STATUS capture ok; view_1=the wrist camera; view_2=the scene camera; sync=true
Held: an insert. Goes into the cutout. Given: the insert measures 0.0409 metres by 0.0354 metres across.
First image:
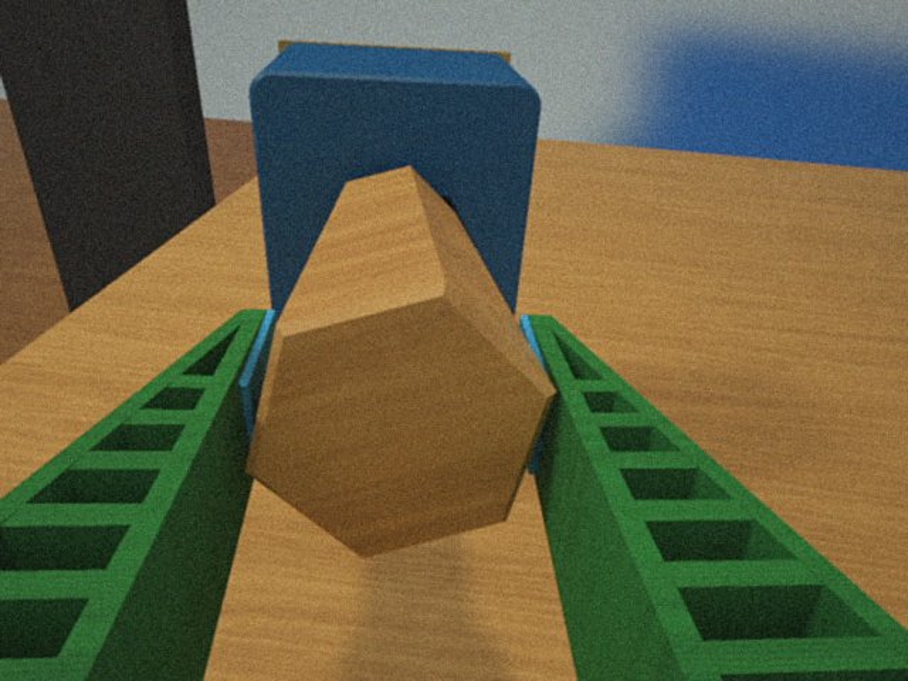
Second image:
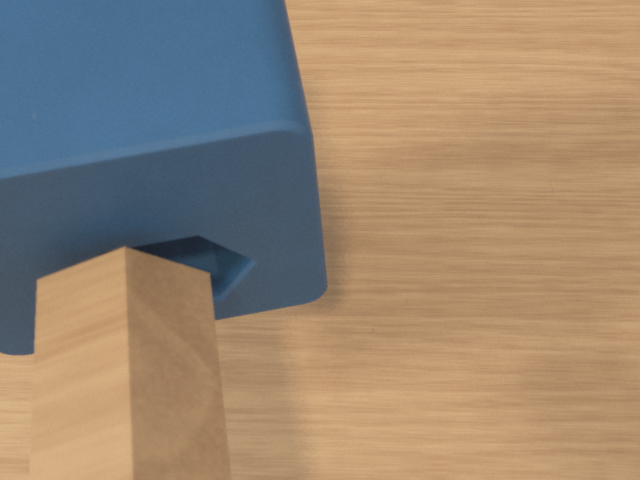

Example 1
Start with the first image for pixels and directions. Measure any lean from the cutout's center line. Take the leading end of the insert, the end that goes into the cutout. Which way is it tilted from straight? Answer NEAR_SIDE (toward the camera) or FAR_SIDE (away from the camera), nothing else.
FAR_SIDE

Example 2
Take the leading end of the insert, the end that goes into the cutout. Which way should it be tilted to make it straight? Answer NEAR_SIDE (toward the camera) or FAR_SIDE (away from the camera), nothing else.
NEAR_SIDE

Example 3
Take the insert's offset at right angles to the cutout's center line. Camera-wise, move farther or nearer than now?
Farther

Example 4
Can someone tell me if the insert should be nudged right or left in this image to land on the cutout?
It should be nudged right.

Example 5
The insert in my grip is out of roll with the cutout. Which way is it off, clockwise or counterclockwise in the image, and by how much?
Counterclockwise, by 16°.
